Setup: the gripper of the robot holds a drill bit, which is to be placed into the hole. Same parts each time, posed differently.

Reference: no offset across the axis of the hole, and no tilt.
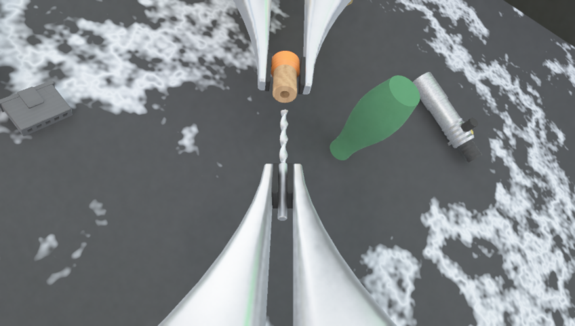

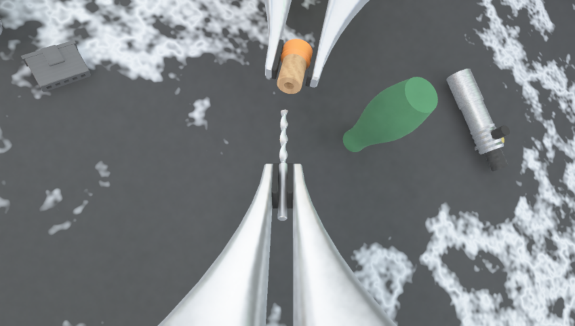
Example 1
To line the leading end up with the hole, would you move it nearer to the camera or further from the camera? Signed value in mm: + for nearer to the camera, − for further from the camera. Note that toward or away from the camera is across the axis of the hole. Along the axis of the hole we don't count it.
4
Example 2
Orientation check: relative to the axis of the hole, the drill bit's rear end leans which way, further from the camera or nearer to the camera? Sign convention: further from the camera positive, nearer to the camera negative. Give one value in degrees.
-8
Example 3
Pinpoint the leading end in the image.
(284, 111)
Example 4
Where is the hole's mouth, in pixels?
(288, 85)

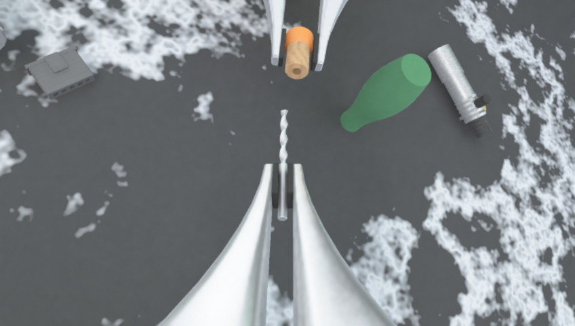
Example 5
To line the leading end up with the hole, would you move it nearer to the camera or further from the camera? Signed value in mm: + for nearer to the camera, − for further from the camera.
0
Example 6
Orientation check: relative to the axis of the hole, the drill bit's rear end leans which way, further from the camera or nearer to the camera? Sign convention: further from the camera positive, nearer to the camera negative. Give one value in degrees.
-7
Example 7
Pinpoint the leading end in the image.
(284, 111)
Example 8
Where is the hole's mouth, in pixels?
(296, 71)

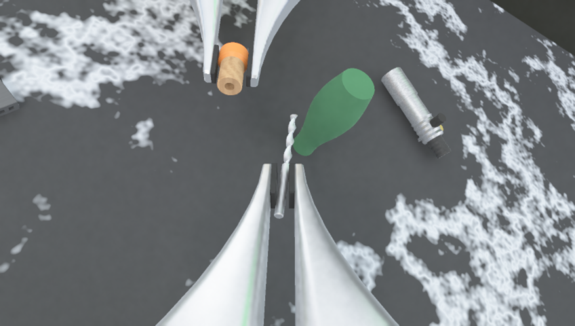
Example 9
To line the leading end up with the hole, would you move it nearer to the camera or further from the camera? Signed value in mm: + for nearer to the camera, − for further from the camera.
4
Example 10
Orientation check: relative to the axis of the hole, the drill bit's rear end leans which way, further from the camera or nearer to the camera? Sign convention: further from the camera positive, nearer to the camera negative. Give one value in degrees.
-4
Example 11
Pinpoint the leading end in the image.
(293, 115)
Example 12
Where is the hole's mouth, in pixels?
(229, 86)

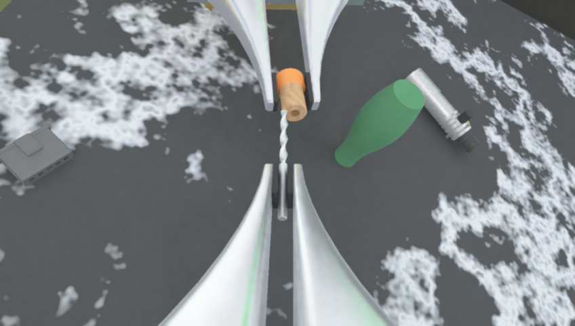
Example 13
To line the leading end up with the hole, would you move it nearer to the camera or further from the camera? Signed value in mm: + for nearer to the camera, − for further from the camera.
-3
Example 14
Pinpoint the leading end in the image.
(284, 111)
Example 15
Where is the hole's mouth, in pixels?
(294, 113)

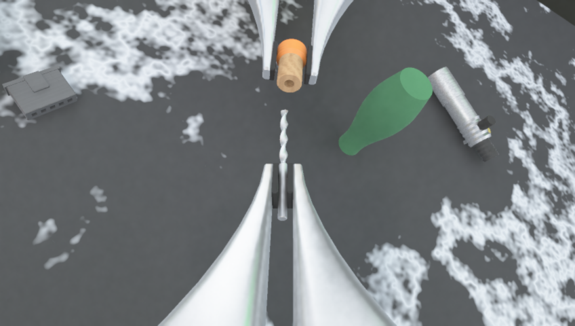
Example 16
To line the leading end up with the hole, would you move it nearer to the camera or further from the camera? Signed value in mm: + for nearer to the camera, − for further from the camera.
7
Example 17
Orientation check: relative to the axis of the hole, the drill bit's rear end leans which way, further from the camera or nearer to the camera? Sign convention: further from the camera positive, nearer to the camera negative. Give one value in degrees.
-1
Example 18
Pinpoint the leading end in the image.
(284, 111)
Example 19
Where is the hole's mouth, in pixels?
(289, 83)

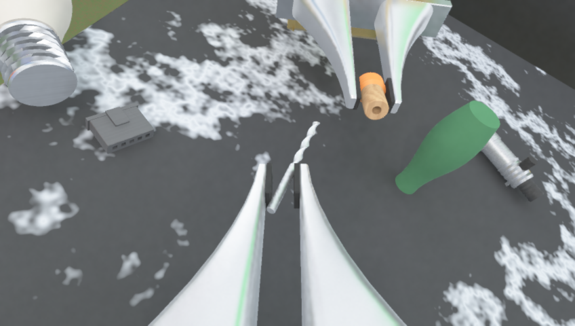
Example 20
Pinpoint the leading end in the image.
(316, 122)
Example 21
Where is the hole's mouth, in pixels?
(376, 110)

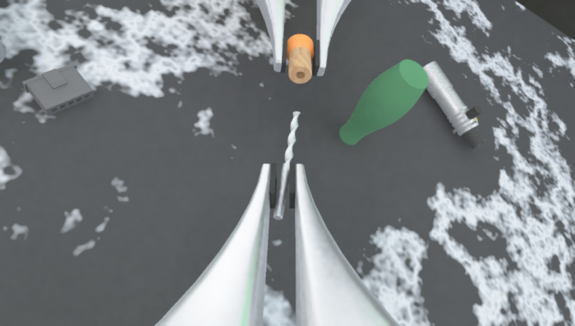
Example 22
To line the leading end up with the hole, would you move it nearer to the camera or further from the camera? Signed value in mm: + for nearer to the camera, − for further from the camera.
1
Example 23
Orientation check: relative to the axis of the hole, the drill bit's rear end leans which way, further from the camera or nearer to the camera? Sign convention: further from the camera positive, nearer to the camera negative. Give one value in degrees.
-1
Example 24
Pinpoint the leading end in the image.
(296, 112)
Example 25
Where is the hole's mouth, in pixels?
(300, 75)
